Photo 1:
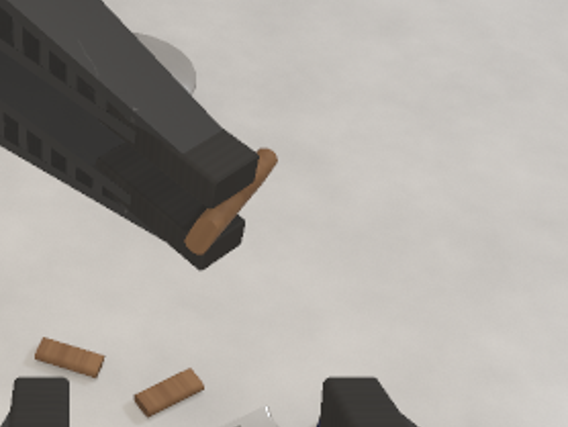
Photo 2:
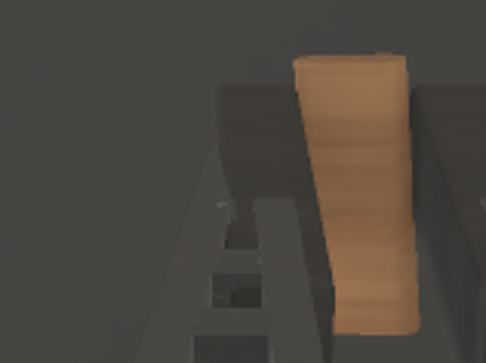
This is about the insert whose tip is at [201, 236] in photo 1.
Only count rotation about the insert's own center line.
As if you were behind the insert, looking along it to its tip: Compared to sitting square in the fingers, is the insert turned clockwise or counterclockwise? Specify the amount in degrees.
counterclockwise, 16°
